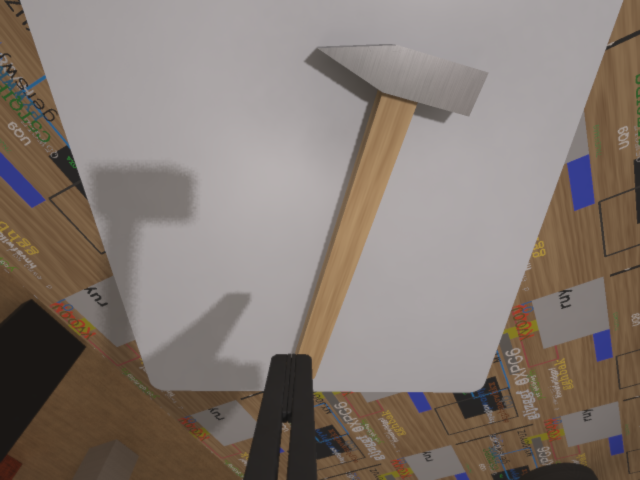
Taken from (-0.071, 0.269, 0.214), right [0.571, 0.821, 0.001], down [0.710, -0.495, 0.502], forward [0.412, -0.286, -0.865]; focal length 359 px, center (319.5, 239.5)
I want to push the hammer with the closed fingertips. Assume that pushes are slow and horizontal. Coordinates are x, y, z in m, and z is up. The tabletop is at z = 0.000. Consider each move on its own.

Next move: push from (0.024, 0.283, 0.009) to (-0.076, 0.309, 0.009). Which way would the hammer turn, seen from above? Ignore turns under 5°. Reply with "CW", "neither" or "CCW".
CCW

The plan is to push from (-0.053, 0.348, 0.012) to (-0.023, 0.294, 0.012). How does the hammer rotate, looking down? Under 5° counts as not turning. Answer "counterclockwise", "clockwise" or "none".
none

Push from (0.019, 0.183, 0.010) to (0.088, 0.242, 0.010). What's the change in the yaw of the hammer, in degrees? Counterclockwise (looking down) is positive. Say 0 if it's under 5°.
34

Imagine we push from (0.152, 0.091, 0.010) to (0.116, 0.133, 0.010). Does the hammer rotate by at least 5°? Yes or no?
No

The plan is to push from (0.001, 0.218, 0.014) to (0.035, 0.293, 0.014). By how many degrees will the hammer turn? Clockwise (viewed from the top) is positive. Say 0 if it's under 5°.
-58

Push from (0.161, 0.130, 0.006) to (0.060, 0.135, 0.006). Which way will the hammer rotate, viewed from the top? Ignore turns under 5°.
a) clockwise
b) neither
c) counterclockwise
a

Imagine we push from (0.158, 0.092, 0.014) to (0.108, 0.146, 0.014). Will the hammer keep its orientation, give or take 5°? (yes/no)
yes

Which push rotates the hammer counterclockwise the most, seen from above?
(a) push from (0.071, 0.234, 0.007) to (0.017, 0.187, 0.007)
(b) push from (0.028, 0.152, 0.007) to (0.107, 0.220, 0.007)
(b)
